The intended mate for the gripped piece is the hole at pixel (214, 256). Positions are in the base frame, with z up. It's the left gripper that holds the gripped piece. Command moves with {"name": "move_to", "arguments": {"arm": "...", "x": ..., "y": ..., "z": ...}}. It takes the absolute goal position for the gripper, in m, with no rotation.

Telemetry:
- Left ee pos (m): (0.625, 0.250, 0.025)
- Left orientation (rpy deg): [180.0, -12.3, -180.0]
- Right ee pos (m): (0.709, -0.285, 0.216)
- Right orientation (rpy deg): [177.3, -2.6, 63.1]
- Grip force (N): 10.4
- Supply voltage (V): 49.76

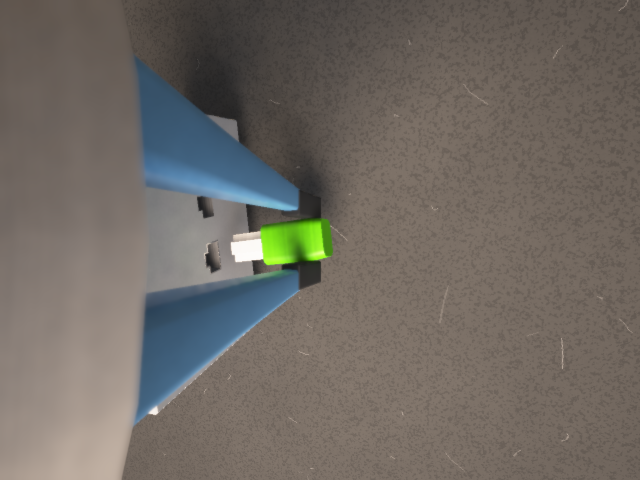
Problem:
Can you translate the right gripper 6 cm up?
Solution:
{"name": "move_to", "arguments": {"arm": "right", "x": 0.709, "y": -0.285, "z": 0.276}}
